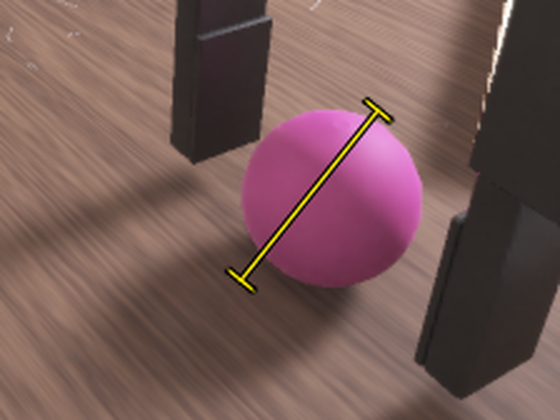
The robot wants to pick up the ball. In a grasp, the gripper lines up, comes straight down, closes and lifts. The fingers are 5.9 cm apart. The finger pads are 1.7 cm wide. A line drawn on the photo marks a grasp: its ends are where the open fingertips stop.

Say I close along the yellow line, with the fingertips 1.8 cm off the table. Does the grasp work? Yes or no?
Yes
